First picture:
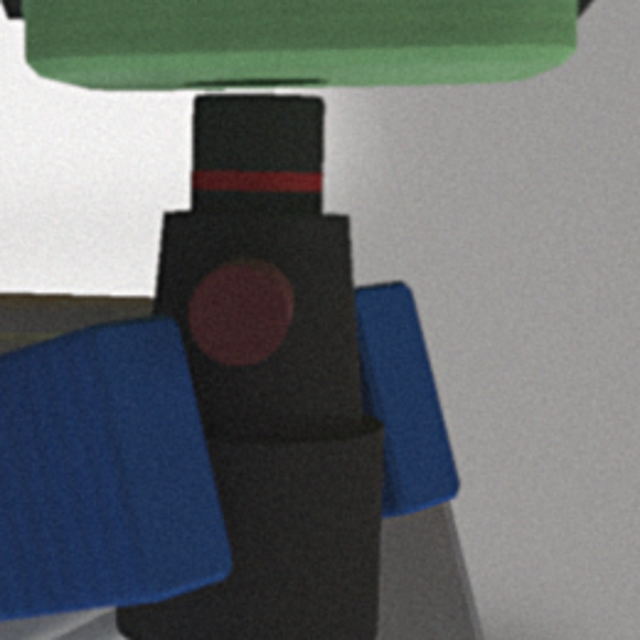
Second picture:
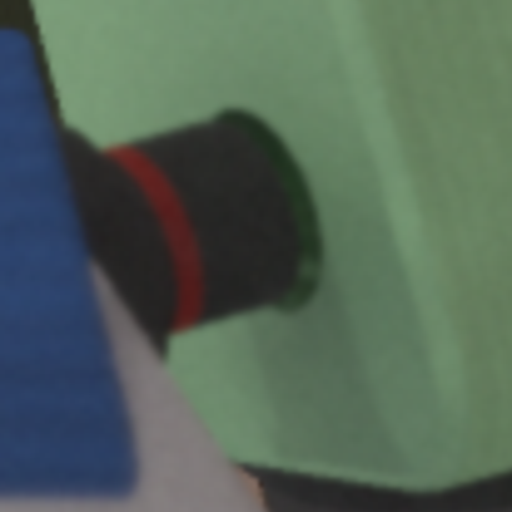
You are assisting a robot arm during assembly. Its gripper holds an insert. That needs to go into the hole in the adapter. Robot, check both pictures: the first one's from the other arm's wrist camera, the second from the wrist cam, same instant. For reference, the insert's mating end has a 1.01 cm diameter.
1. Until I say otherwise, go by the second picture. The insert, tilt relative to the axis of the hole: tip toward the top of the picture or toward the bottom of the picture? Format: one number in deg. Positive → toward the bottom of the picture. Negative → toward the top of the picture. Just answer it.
-2
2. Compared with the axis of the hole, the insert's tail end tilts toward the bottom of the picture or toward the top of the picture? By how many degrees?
2 degrees down
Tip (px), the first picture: (258, 95)
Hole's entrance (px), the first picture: (255, 82)
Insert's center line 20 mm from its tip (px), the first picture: (252, 359)
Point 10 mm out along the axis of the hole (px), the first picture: (258, 215)
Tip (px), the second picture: (243, 209)
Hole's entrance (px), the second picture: (258, 209)
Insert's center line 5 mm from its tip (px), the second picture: (158, 234)
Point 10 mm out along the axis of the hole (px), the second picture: (86, 252)
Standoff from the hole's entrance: 1.0 mm
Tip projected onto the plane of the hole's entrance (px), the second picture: (259, 205)
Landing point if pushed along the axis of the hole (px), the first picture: (258, 82)
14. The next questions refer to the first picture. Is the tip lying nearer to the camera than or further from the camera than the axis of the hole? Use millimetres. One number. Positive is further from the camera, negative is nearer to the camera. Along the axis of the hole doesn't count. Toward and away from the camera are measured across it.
0.3
